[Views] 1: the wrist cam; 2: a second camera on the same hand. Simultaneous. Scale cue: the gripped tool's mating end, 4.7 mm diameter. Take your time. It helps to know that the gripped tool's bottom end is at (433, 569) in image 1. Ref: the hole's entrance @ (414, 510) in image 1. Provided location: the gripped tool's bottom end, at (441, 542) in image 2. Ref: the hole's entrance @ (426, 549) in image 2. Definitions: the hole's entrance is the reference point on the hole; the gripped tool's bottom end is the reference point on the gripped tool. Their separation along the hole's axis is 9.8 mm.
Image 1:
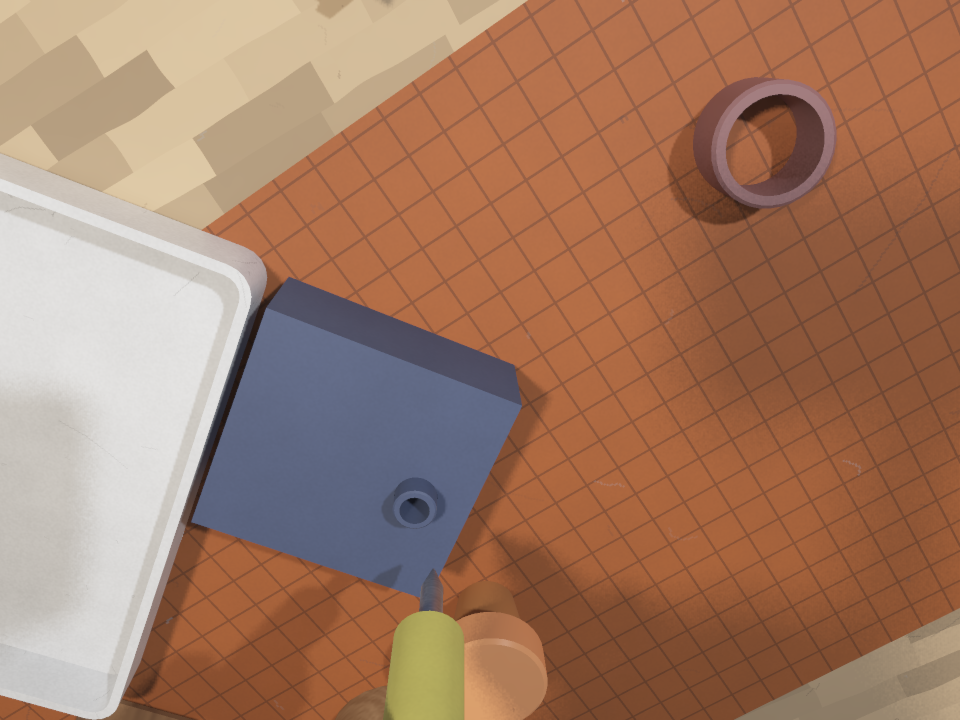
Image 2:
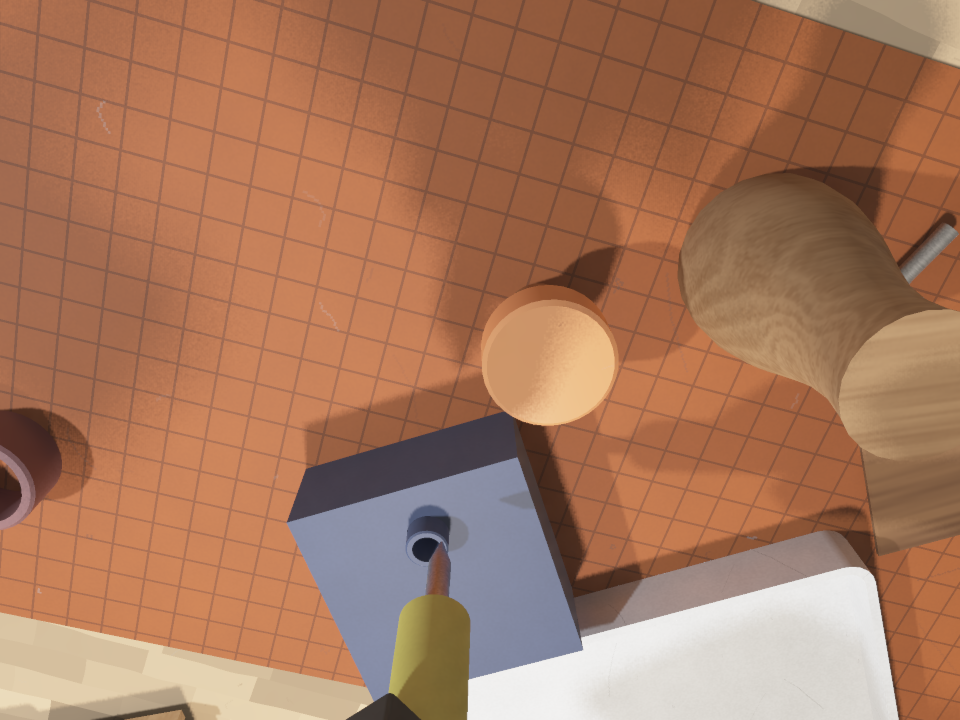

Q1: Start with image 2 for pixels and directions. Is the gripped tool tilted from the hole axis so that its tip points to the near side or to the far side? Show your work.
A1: If it were straight, the gripped tool would be seen about 36° from end-on
It's seen about 38° from end-on
Its back end leans 38 - 36 = 2° to the far side, so its tip points to the near side
Answer: near side
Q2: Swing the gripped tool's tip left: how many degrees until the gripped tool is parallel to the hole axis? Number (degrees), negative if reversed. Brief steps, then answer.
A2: Tip at (441, 542)
30 mm back along its center line: (432, 647)
If it were straight, that would be at (436, 642)
The difference has a component of 4.1 px left
At about 5.58 px/mm, that's 4.1 / 5.58 = 0.7 mm
Its back end leans asin(0.7 / 30) = 1° that way, so its tip points right
Answer: 1
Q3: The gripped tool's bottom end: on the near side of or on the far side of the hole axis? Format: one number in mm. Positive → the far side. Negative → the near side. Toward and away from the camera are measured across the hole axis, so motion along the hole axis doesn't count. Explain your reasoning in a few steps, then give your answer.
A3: Image 2: tip at (441, 542), hole at (426, 549)
Image 1: tip at (433, 569), hole at (414, 510)
Let g be the gap along the axis, d the offset away from image 2's camera, and s the offset to the right in image 2
s ≈ 3.2 mm
In image 2 it looks -1.7 mm out along the axis: 0.59 g + 0.81 d - 0.01 s = -1.7
In image 1 it looks 12.2 mm out along the axis: 0.53 g - 0.54 d + 0.66 s = 12.2
Solving: g = 9.7 mm, d = -9.1 mm
Answer: -9.1
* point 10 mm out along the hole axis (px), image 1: (412, 536)
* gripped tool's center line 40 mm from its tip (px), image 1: (424, 703)
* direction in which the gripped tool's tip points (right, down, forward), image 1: [-0.02, -0.32, 0.95]
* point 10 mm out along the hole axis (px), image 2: (424, 577)
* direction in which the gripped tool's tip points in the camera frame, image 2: [0.01, -0.42, 0.91]
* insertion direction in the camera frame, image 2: [-0.02, -0.39, 0.92]
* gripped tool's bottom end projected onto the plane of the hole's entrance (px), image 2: (442, 516)
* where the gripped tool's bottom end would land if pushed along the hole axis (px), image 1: (434, 543)
